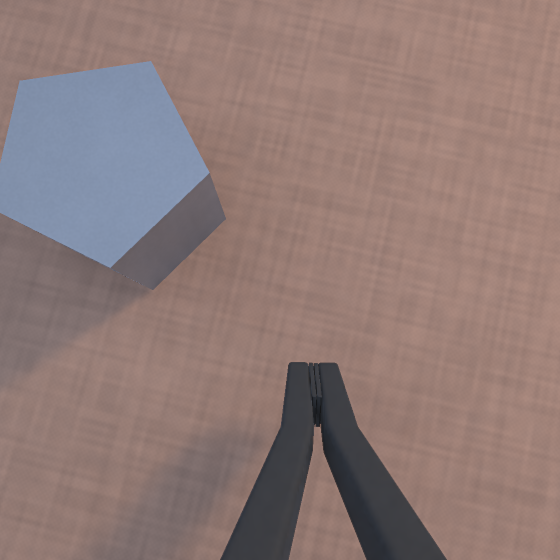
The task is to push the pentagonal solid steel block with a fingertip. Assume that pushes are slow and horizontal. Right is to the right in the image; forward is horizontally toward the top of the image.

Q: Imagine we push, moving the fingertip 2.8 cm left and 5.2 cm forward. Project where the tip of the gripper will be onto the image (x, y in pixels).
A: (210, 185)

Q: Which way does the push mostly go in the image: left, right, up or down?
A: up

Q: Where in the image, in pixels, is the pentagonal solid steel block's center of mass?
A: (122, 185)

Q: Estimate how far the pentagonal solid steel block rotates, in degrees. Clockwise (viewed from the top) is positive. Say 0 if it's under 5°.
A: -20
